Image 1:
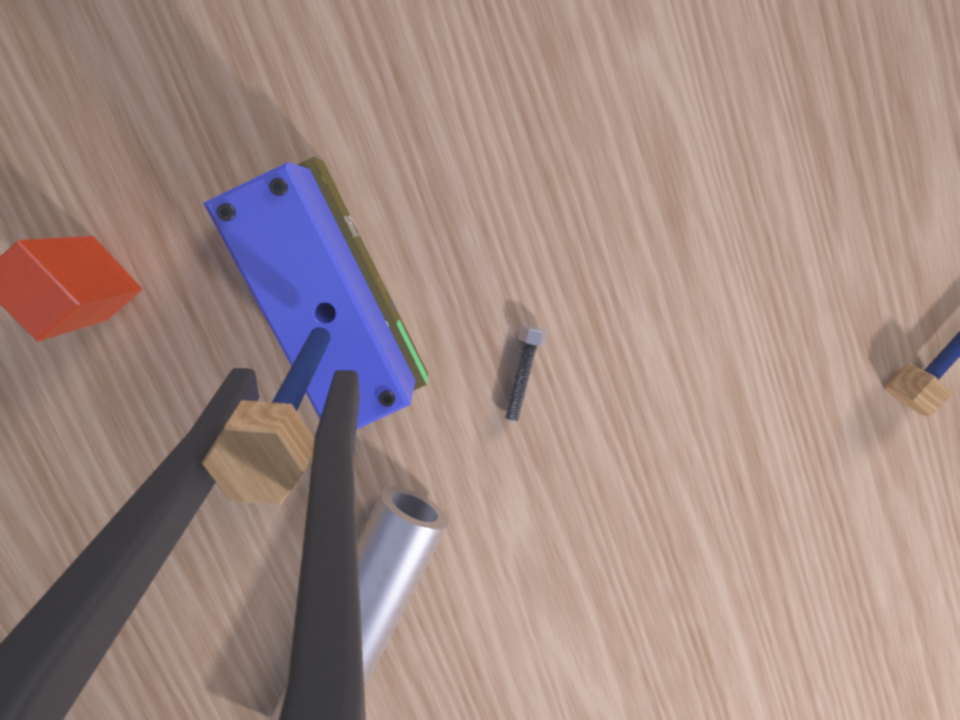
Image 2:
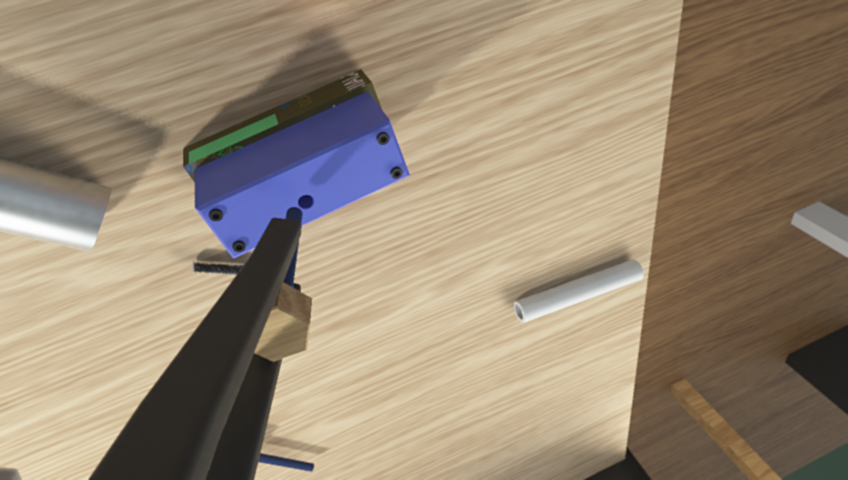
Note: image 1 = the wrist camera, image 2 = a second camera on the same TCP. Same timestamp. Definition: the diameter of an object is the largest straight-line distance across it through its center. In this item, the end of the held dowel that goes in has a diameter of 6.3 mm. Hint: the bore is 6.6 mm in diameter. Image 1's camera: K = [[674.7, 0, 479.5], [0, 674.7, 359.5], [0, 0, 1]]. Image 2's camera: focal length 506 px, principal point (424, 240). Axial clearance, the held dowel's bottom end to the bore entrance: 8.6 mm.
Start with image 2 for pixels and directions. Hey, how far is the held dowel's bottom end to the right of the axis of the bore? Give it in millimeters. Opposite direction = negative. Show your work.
Tip at (294, 213), bore at (306, 202)
Gap along the axis ≈ 8.6 mm
Pushed straight in, it lands at (291, 202)
Its miss has a component of 14.3 px to the left
Scale that way ≈ 2.5 px/mm
Offset = 14.3 / 2.5 = 5.7 mm
Answer: -5.7
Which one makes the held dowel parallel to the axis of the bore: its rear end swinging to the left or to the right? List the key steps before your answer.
Tip at (294, 213)
50 mm back along its center line: (281, 293)
If it were straight, that would be at (318, 295)
The difference has a component of 34.3 px to the left
At about 3.27 px/mm, that's 34.3 / 3.27 = 10.5 mm
Its rear end leans asin(10.5 / 50) = 12° that way, so its tip points to the right
Answer: Right
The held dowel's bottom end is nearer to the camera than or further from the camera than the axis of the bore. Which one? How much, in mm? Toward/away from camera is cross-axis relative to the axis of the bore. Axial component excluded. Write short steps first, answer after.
Image 2: tip at (294, 213), bore at (306, 202)
Image 1: tip at (320, 336), bore at (324, 313)
Let g be the gap along the axis, d the offset away from image 2's camera, and s the offset to the right in image 2
s ≈ -5.7 mm
In image 2 it looks 3.0 mm out along the axis: 0.53 g + 0.85 d + 0.02 s = 3.0
In image 1 it looks 5.6 mm out along the axis: 0.22 g - 0.9 d - 0.39 s = 5.6
Solving: g = 8.5 mm, d = -1.7 mm
Answer: 1.7 mm nearer
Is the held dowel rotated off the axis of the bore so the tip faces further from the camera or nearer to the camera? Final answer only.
Further
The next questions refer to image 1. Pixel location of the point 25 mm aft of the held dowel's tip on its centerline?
(301, 373)
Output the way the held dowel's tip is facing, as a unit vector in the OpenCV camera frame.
[-0.01, -0.42, 0.91]
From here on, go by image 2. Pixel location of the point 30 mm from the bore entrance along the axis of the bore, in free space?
(320, 243)
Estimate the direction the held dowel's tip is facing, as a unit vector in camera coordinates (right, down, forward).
[-0.13, -0.54, 0.83]
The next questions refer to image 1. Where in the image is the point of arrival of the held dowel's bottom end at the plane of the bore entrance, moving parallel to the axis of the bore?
(325, 332)
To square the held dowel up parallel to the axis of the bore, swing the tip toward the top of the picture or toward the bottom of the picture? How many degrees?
13° down
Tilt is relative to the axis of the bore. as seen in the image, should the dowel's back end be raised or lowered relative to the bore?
it should be raised.
